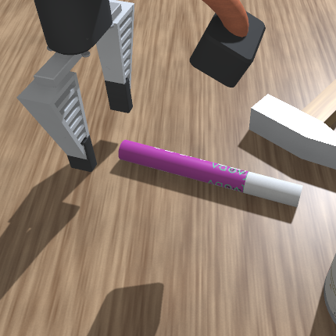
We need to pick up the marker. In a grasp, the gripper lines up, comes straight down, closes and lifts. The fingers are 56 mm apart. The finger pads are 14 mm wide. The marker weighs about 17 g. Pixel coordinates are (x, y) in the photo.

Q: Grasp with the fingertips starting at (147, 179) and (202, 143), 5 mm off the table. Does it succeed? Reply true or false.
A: true
